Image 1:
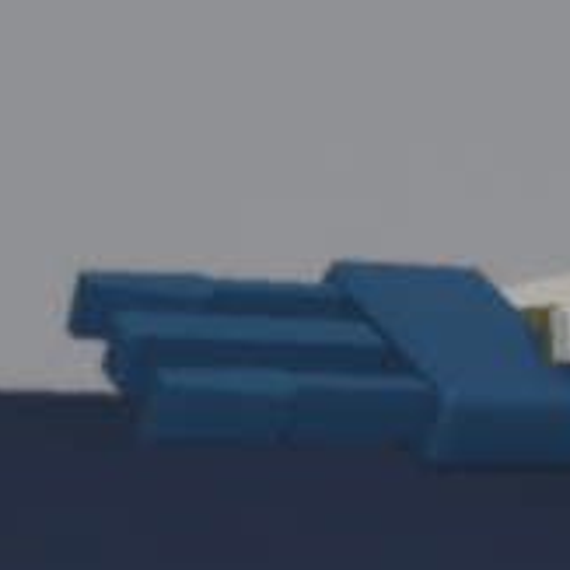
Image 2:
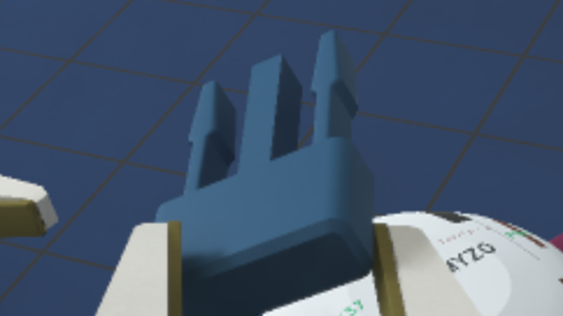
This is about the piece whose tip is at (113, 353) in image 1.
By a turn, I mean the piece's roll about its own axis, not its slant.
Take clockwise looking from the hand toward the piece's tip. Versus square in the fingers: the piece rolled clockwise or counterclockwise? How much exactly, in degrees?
30.9° counterclockwise
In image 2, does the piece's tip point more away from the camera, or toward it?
Away
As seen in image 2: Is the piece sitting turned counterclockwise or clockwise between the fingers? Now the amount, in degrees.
30.9° counterclockwise
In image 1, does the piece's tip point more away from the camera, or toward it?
Toward
